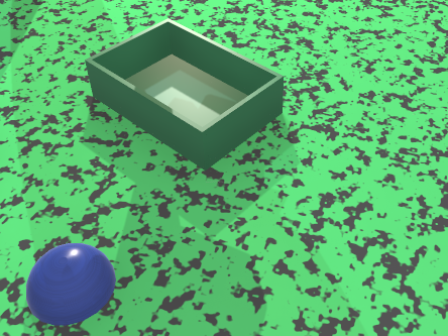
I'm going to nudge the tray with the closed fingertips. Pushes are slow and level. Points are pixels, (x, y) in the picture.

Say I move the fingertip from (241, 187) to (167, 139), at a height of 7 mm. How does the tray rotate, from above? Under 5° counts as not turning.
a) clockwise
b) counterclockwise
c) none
a
